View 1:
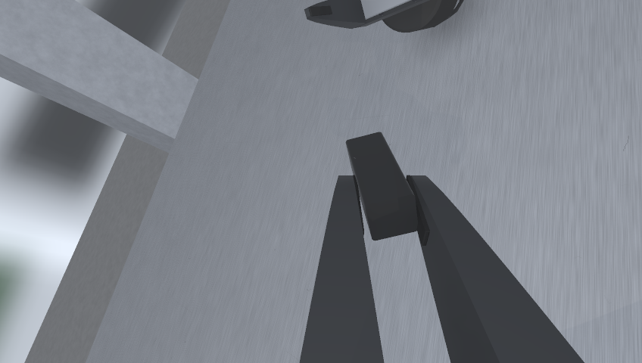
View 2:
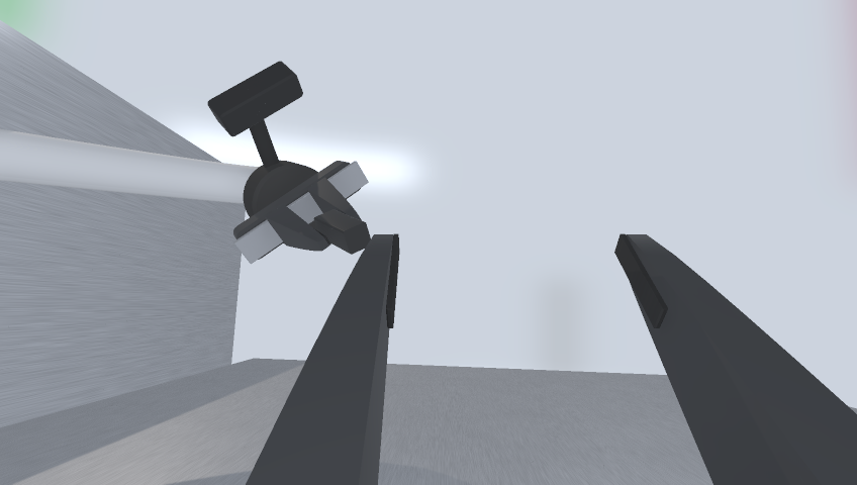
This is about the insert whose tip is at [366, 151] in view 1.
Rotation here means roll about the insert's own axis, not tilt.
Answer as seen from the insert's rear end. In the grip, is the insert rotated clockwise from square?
no

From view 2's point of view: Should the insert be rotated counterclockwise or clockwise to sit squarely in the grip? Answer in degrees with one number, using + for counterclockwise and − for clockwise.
14

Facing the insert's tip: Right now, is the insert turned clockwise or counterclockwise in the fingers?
clockwise

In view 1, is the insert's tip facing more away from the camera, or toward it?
away

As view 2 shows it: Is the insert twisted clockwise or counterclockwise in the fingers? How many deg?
14 degrees clockwise
